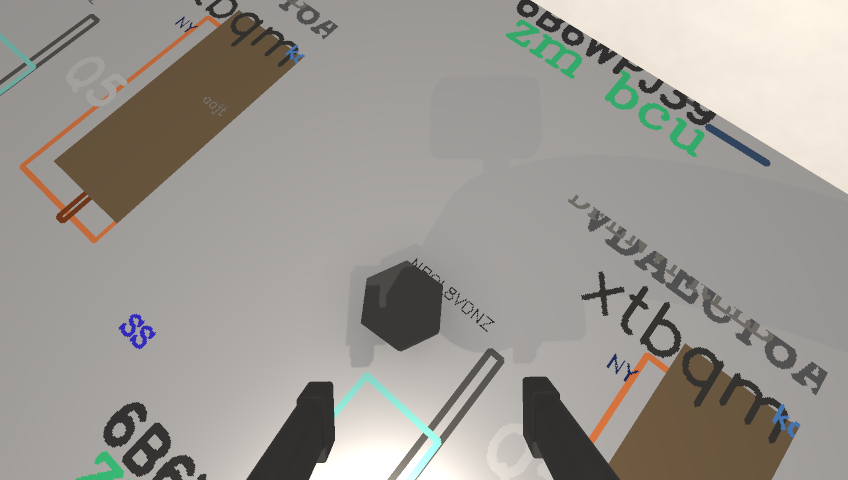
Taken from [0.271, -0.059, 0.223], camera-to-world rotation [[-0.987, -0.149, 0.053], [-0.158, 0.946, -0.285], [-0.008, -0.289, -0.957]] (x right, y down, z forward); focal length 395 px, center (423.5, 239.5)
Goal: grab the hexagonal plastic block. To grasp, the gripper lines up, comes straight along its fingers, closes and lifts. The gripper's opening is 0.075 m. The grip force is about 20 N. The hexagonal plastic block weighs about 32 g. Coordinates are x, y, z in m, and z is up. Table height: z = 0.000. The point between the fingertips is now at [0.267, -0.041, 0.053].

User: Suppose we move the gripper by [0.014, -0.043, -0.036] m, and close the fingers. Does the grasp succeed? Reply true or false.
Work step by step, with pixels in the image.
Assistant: Open fingertips: [342, 308] and [486, 305]
Their height above the table: 0.017 m
Way in: clear.
The fingers overlap it by 0.016 m from their tips.
Width at the pads: 0.039 m
Once gripped, the pads press on it head-on.
Weight: about 32 g
Center of mass: [404, 307]
The pads can hold that.
Answer: true

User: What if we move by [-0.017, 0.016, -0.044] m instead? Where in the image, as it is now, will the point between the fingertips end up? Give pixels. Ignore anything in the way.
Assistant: [456, 438]

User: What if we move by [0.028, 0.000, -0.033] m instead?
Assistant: [370, 391]
